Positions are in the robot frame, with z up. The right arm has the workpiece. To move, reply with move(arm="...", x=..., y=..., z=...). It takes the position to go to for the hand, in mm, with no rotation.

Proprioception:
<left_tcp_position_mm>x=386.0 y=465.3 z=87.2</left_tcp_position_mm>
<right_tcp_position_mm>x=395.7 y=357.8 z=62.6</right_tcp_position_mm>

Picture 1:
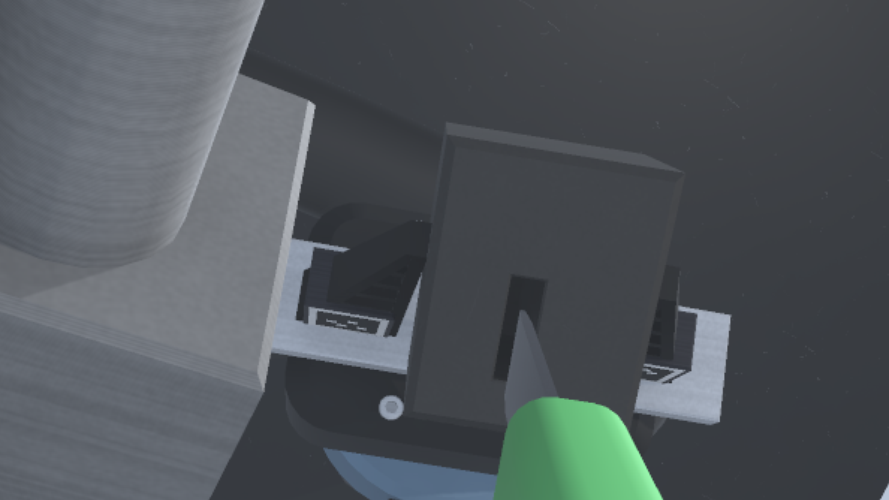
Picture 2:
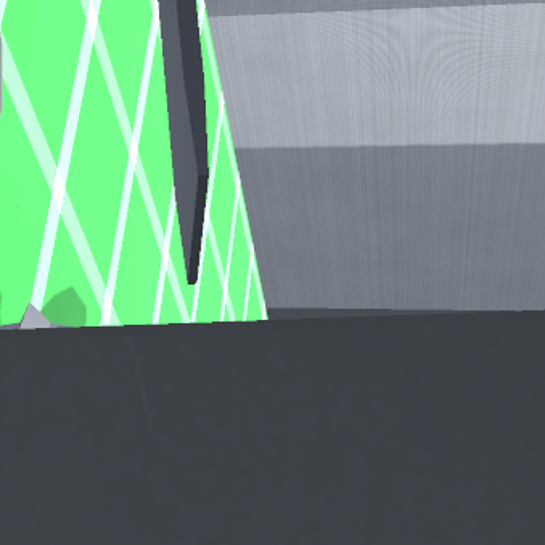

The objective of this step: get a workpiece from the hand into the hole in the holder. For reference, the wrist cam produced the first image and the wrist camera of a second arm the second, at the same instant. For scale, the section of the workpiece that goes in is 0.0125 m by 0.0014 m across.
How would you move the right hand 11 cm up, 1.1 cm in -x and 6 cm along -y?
move(arm="right", x=384.7, y=297.8, z=172.6)
